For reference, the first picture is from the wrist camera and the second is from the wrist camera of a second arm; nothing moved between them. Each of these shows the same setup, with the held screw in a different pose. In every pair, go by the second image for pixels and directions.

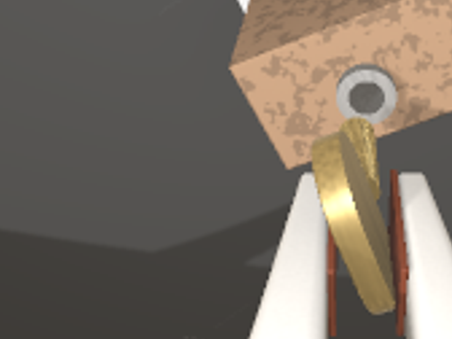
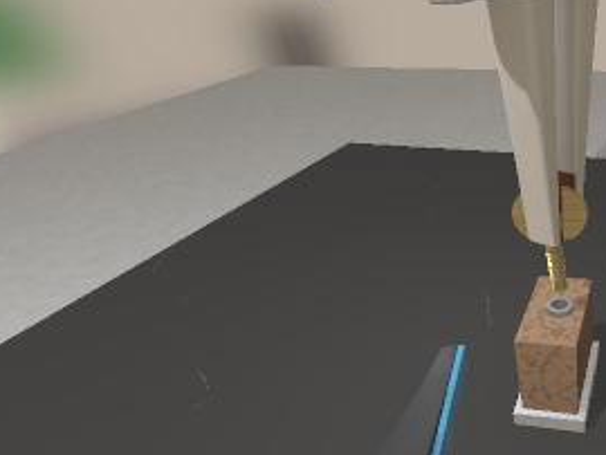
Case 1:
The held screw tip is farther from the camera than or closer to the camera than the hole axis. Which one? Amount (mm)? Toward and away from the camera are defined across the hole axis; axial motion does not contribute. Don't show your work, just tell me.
3.3 mm closer

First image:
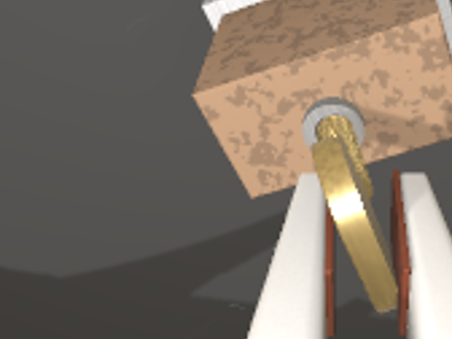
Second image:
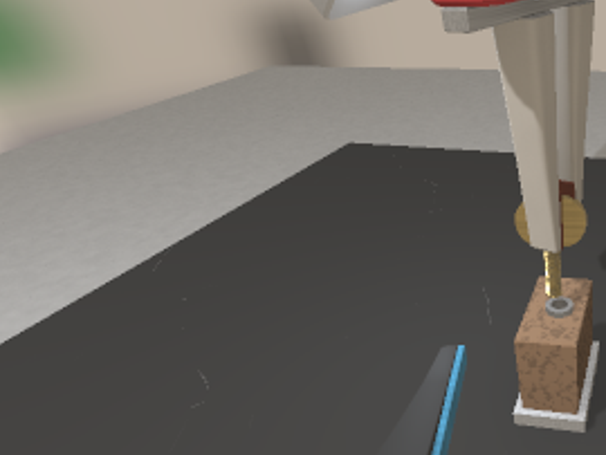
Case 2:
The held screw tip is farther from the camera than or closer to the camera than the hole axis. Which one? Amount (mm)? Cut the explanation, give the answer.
2.0 mm farther
